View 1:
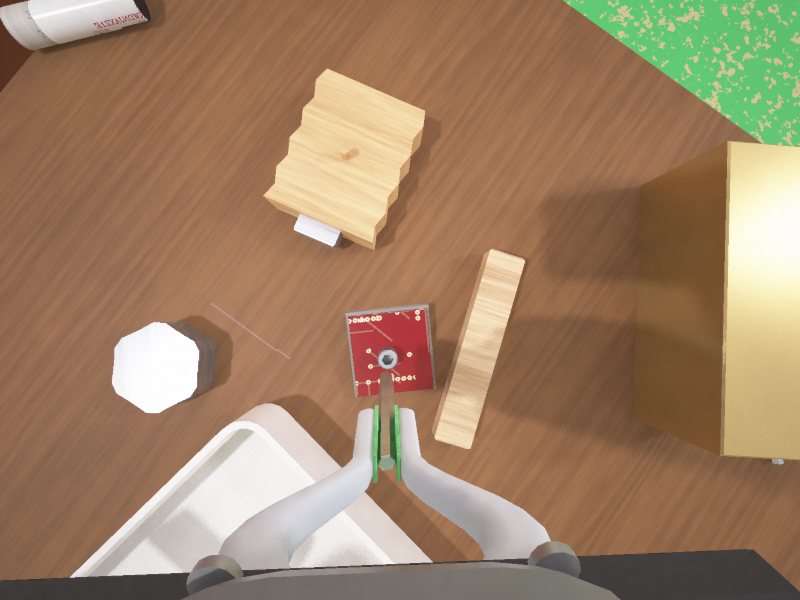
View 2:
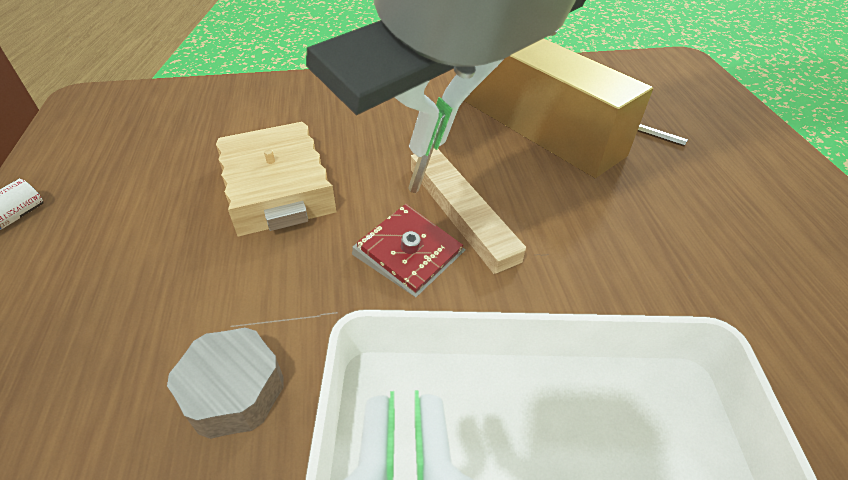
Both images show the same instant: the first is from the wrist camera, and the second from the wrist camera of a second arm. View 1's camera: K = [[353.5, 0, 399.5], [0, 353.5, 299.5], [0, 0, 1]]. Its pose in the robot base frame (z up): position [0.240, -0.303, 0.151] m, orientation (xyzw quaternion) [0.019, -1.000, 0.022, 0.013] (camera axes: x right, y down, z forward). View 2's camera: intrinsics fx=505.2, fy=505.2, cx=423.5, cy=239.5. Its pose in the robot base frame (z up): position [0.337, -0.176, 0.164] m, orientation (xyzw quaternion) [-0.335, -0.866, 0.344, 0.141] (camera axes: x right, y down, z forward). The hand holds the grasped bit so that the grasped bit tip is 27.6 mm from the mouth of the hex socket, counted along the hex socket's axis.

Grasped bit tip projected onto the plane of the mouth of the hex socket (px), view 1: [385, 353]
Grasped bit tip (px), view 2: [413, 189]
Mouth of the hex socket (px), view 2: [411, 238]
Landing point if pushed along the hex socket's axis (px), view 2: [405, 234]
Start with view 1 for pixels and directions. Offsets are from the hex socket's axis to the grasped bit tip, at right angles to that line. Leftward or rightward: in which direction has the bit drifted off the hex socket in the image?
Leftward
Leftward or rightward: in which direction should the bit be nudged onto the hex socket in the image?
Rightward
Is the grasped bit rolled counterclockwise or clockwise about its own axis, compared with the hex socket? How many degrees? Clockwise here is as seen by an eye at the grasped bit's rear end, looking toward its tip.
Counterclockwise, 5°
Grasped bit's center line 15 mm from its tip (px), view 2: [422, 163]
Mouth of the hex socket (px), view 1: [387, 359]
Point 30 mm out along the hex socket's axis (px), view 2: [420, 188]
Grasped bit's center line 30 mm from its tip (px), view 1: [386, 435]
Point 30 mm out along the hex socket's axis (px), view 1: [388, 387]
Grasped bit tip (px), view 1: [386, 376]
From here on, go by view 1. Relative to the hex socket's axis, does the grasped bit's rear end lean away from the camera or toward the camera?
Away
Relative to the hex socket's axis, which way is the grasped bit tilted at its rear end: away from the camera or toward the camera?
Away
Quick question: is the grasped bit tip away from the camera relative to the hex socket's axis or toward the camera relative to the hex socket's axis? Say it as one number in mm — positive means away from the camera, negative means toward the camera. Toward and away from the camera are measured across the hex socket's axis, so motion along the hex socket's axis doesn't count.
-2.7
